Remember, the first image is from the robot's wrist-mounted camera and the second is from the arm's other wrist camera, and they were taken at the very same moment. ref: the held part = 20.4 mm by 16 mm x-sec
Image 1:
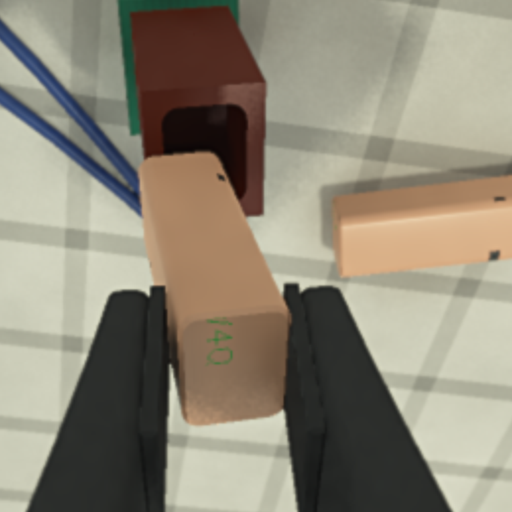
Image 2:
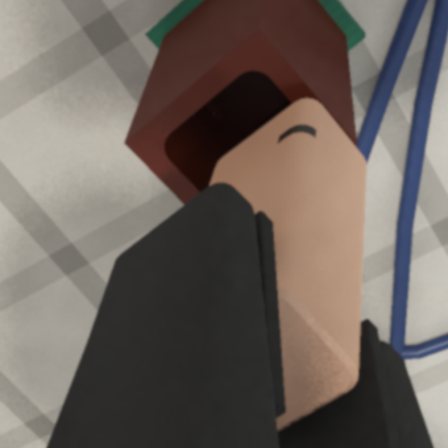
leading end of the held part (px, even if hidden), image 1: (180, 201)
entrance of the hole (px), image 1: (205, 157)
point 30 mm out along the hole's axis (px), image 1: (225, 231)
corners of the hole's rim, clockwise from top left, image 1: (160, 108), (247, 102), (247, 202), (167, 208)
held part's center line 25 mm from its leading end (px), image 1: (200, 263)
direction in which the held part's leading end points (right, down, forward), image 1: [-0.16, -0.59, 0.79]
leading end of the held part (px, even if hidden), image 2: (290, 167)
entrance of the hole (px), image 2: (239, 143)
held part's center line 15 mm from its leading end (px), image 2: (282, 210)
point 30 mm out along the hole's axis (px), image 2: (227, 232)
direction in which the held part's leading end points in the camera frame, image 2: [0.13, -0.56, 0.82]
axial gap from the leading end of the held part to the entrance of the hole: 7.0 mm
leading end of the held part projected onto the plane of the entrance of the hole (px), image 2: (291, 149)
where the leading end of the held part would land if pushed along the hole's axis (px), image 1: (177, 186)
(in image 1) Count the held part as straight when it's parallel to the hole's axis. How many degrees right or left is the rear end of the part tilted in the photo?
3° right.
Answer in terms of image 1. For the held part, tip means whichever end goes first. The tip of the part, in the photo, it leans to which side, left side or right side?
left
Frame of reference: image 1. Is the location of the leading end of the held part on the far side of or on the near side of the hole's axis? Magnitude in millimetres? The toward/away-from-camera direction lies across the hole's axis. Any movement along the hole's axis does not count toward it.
far side, 4.8 mm
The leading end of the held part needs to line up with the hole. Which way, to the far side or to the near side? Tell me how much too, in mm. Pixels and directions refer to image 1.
near side, 4.8 mm
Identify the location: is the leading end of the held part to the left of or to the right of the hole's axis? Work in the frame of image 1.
left
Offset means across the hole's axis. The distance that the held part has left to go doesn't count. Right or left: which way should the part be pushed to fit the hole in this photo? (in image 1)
It should be pushed to the right.
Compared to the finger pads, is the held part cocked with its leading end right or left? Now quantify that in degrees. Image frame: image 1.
left, 9°
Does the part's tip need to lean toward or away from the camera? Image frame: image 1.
It needs to lean toward the camera.
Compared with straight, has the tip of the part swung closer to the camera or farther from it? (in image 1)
farther
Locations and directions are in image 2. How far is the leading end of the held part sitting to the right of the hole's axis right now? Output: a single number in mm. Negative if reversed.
+8.4
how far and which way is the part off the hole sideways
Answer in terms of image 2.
8.4 mm right
